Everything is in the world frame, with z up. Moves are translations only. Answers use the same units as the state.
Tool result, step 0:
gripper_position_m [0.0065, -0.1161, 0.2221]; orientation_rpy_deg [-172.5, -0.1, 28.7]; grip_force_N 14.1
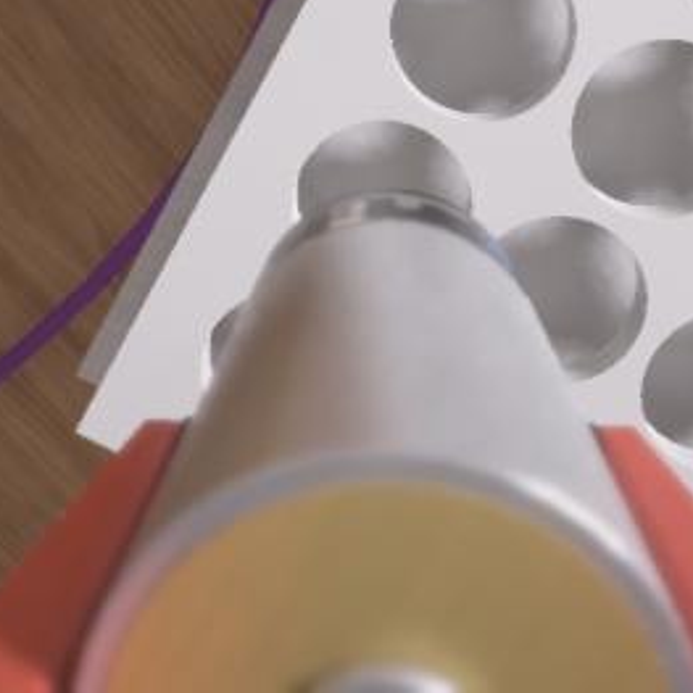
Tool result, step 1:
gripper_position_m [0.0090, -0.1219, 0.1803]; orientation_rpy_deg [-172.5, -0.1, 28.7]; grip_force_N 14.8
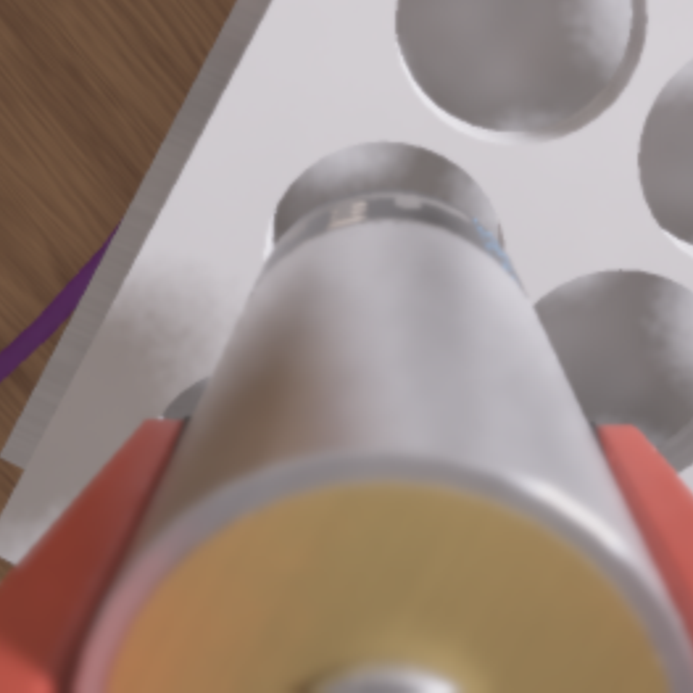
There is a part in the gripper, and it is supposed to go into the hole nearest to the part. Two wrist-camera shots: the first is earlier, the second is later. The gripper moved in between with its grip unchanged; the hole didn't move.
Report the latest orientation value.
[-172.5, -0.1, 28.7]
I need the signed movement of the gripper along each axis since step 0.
[0.0025, -0.0058, -0.0418]
